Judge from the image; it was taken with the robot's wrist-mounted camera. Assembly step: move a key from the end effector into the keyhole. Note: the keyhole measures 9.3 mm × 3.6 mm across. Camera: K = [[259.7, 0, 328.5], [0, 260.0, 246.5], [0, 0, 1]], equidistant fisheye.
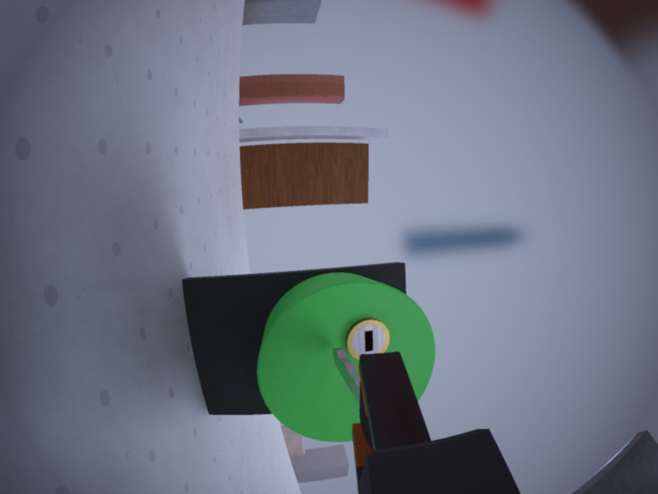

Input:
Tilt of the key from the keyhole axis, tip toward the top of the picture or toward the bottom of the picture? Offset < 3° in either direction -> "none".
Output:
none
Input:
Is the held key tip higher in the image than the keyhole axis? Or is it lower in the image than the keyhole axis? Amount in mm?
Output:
lower, 2.4 mm
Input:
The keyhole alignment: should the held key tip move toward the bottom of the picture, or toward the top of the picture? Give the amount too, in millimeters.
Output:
up, 2.4 mm
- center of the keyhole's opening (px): (368, 341)
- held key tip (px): (336, 351)
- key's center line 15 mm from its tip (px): (347, 368)
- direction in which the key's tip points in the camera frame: [-0.23, -0.03, 0.97]
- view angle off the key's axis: 29°
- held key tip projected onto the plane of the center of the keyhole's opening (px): (335, 349)
